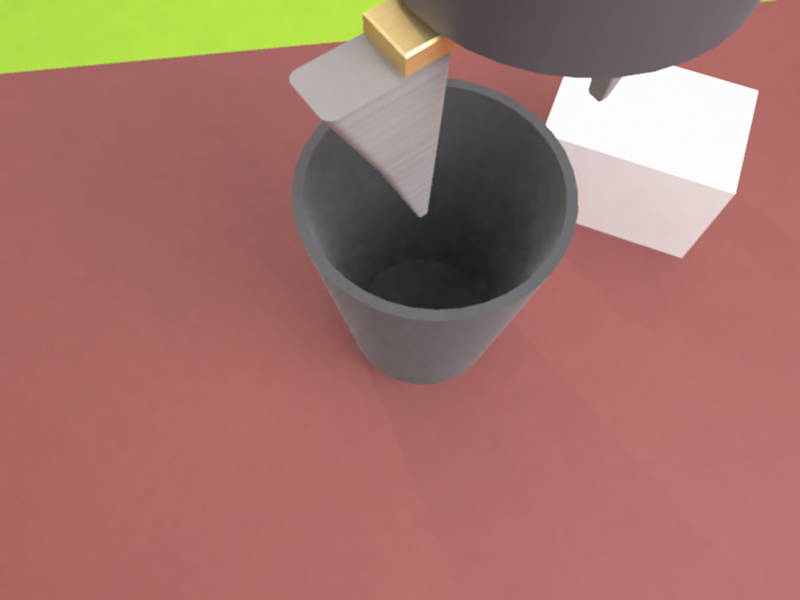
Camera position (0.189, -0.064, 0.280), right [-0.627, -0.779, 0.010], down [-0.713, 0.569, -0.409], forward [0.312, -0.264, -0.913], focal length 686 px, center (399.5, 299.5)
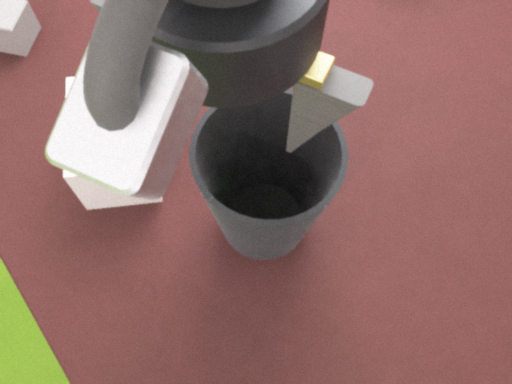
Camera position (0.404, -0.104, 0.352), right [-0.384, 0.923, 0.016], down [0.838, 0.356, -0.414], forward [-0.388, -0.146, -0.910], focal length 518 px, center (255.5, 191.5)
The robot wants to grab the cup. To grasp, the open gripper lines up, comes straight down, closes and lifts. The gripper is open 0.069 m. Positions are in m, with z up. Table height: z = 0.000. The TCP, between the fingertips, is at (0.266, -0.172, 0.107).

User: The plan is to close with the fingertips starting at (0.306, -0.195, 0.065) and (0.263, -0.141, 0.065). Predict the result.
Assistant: It's held firmly, and lifts cleanly.
